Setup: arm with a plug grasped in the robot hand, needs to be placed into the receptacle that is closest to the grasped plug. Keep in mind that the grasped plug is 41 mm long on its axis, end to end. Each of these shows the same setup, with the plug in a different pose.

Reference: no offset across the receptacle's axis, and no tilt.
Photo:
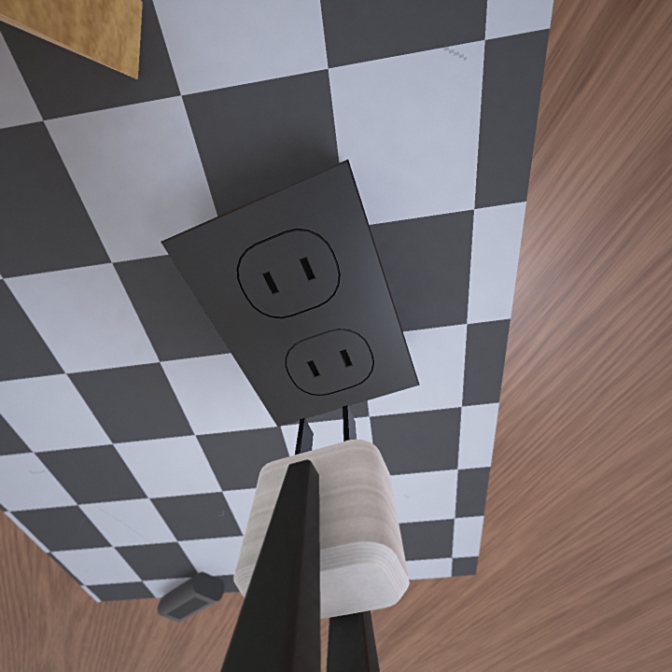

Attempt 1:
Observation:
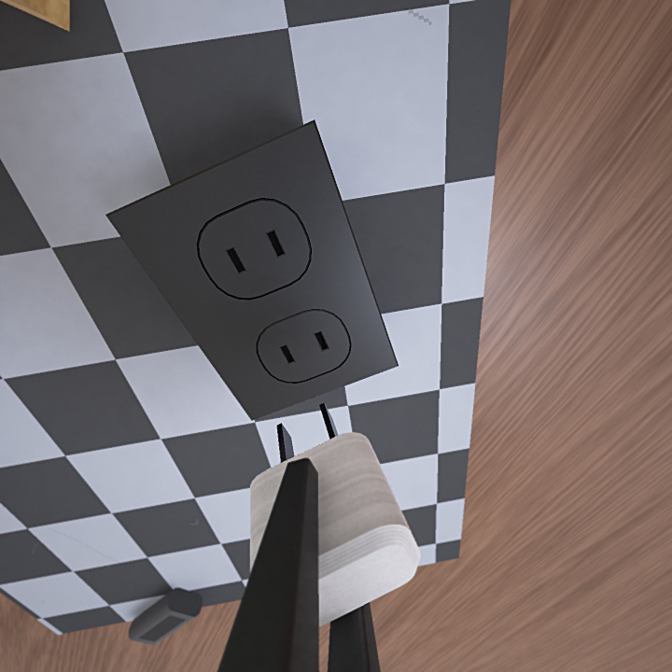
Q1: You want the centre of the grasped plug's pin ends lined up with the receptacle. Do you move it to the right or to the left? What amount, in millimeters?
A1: 0 mm

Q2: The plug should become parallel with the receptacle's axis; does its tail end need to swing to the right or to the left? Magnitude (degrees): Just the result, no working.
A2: 8° left

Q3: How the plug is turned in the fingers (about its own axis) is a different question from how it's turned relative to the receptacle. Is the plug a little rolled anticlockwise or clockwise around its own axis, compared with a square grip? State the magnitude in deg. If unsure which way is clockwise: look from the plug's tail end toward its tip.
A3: 1° anticlockwise

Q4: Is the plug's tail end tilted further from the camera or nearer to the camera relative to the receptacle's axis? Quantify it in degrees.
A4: 0°

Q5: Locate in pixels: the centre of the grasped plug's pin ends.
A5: (304, 420)

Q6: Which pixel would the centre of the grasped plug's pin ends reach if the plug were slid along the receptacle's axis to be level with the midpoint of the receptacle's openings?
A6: (304, 368)

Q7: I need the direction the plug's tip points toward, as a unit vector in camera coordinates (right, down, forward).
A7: [-0.24, -0.45, 0.86]

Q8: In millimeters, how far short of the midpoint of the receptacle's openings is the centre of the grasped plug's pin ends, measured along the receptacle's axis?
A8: 26 mm

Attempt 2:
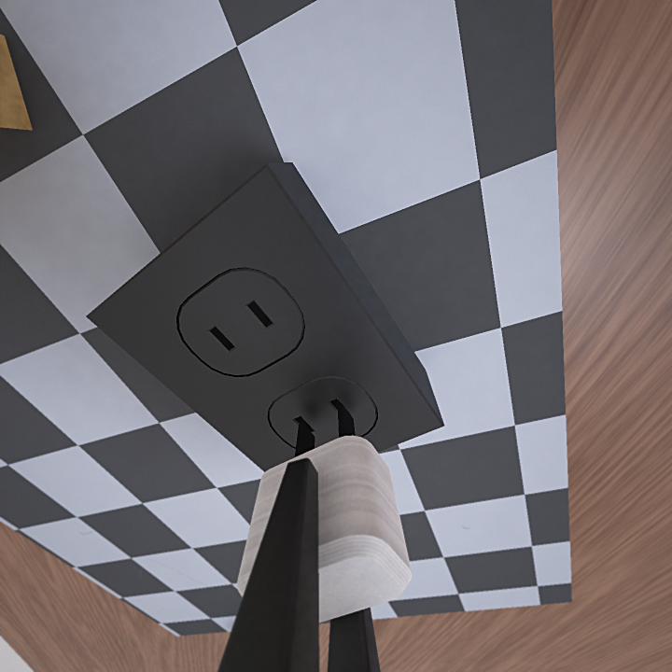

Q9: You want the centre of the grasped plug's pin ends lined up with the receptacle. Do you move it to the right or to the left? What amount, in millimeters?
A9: 1 mm left

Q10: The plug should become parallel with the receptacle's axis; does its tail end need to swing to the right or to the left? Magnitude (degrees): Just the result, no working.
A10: 4° left

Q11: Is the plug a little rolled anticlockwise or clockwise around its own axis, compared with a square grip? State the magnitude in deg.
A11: 9° anticlockwise

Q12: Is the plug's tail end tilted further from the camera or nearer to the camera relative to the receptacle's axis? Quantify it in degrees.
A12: 4° nearer

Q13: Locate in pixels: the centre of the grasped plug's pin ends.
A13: (326, 420)

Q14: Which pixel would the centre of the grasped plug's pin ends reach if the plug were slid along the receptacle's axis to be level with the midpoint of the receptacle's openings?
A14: (326, 415)

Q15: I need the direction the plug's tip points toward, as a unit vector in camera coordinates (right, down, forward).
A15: [-0.02, -0.45, 0.89]

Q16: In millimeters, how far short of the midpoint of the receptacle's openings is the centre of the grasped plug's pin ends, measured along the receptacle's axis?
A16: 2 mm

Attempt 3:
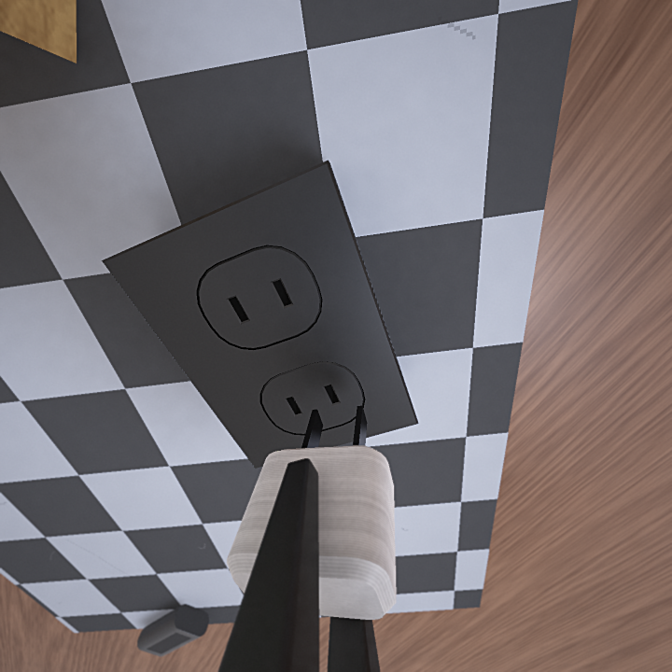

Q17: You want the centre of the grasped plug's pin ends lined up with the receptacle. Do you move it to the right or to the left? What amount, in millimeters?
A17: 8 mm left

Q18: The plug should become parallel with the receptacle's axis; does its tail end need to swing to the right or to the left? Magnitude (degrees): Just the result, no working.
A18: 8° right

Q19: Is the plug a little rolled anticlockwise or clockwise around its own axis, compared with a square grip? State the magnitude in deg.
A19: 7° clockwise

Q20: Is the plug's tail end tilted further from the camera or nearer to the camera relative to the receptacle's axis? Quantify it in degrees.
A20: 4° further

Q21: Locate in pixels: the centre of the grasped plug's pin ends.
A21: (339, 415)

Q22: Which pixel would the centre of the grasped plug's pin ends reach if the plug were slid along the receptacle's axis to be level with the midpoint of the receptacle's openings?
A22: (339, 394)

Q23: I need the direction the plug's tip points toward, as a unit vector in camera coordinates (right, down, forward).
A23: [0.14, -0.51, 0.85]

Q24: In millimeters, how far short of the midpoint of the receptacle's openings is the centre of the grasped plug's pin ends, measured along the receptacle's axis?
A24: 9 mm

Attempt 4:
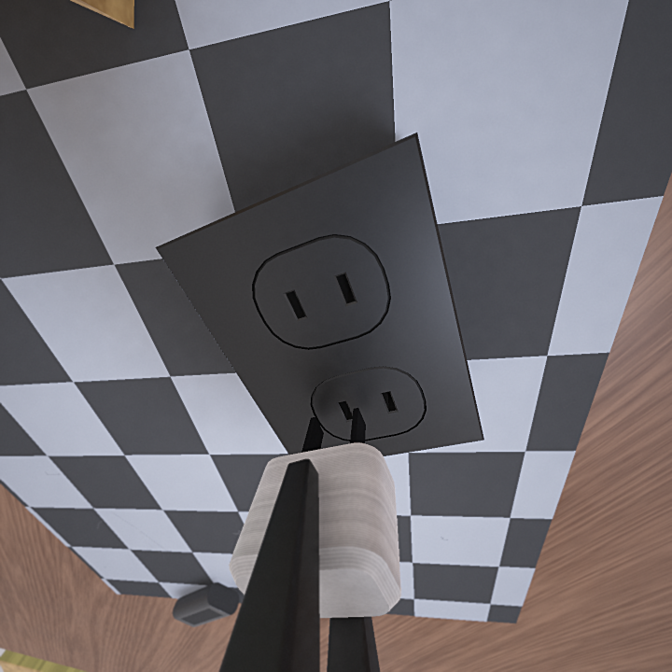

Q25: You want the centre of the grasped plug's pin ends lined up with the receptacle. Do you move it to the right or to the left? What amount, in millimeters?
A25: 8 mm right

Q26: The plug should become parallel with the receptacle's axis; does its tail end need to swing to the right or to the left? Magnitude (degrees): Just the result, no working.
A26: 1° right

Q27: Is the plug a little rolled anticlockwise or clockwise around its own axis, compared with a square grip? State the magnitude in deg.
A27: 0°

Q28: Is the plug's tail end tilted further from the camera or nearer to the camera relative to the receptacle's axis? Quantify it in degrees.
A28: 2° nearer

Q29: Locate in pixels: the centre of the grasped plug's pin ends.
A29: (338, 420)

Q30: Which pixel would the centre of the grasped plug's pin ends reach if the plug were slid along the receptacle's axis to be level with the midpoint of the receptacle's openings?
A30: (339, 413)

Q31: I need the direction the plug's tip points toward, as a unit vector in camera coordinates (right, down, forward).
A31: [0.11, -0.46, 0.88]

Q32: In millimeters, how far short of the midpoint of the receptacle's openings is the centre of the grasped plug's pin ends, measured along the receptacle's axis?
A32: 3 mm

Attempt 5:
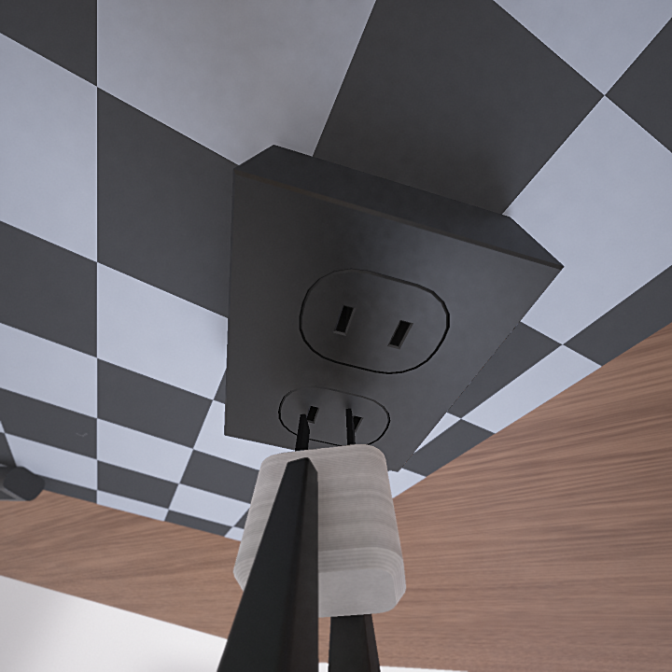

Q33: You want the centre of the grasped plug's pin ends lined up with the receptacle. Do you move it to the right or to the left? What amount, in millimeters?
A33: 2 mm right

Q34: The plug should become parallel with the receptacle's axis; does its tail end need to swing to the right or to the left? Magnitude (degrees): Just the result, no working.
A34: 4° left

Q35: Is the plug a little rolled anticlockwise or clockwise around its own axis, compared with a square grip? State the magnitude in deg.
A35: 12° clockwise

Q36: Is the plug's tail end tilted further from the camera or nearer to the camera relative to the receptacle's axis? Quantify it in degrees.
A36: 12° nearer

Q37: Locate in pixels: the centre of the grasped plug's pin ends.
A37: (327, 418)

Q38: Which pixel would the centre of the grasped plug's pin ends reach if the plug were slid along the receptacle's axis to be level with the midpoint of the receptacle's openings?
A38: (328, 414)

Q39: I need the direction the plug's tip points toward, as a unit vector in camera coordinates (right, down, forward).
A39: [0.00, -0.46, 0.89]

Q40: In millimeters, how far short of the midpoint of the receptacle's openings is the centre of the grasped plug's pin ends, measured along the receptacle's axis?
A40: 1 mm

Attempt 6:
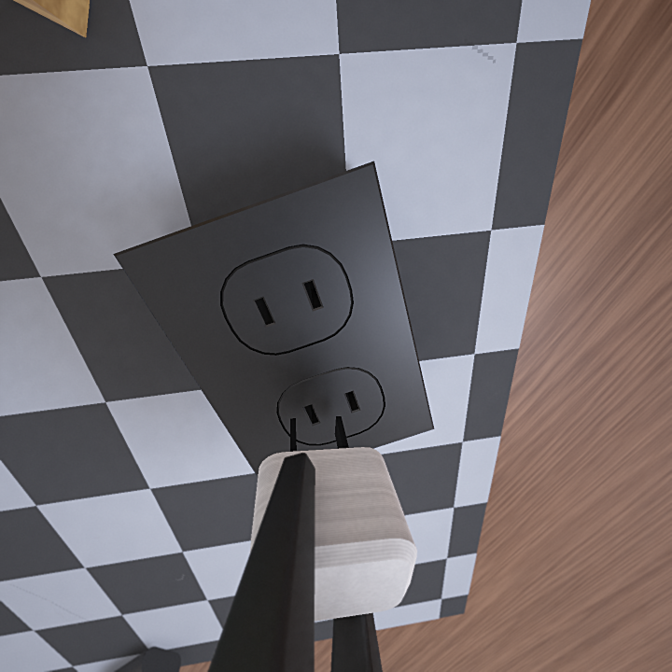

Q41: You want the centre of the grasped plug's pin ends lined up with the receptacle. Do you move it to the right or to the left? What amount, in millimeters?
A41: 5 mm right

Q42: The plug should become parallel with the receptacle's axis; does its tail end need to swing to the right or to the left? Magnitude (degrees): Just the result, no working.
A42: 2° left

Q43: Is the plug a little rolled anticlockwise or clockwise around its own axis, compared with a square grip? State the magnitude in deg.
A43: 25° clockwise

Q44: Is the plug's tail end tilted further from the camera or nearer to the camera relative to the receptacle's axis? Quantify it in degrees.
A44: 2° nearer

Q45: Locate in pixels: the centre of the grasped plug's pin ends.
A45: (315, 425)

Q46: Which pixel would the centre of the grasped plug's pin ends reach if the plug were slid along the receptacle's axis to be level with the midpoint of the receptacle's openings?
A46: (314, 414)

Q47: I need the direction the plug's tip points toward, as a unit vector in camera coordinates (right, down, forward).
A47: [-0.14, -0.40, 0.91]

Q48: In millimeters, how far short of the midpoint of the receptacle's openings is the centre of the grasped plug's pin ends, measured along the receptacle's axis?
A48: 5 mm

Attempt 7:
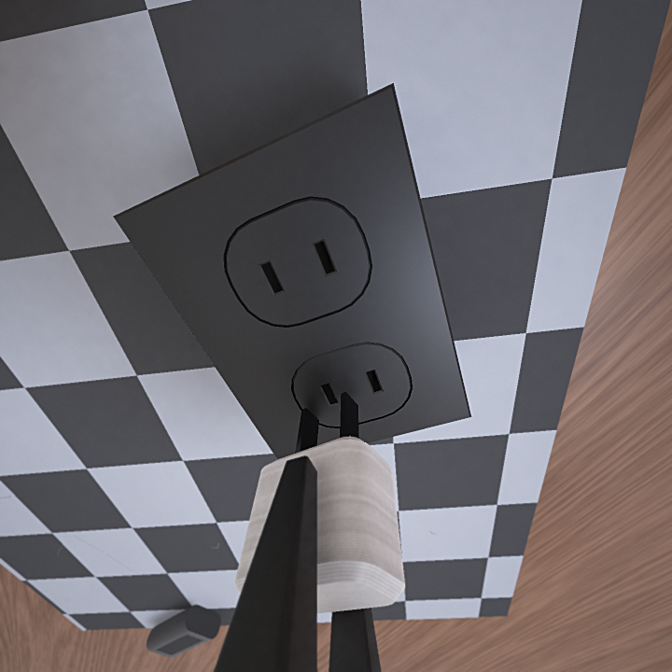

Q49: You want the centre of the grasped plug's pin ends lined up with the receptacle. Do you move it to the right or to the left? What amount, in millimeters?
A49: 6 mm right

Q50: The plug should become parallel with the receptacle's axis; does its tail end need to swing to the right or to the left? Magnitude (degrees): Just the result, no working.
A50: 1° right

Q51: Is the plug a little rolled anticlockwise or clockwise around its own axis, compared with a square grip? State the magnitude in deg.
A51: 11° anticlockwise

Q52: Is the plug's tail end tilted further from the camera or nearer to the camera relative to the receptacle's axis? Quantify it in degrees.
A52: 9° further

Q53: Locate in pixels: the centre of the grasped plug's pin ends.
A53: (329, 406)

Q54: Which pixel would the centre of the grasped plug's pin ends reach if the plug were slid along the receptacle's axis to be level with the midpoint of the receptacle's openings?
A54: (329, 403)

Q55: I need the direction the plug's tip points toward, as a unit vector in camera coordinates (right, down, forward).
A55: [0.04, -0.61, 0.79]

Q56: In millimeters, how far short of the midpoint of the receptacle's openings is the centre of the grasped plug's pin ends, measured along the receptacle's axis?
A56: 1 mm
